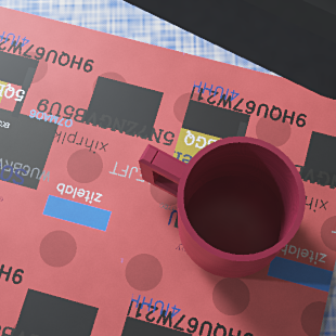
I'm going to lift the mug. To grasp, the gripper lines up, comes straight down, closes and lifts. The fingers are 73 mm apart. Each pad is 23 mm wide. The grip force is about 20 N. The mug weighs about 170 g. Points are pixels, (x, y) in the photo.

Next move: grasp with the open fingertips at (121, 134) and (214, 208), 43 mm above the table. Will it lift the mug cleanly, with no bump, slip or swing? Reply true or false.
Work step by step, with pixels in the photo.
Way in: clear.
The fingers overlap it by 33 mm from their tips.
Width at the pads: 35 mm
Once gripped, the pads press on it about 5° from head-on.
Weight: about 170 g
Center of mass: (226, 209), 37 mm horizontally from the middle of where it's gripped
The pads can hold that.
Answer: true
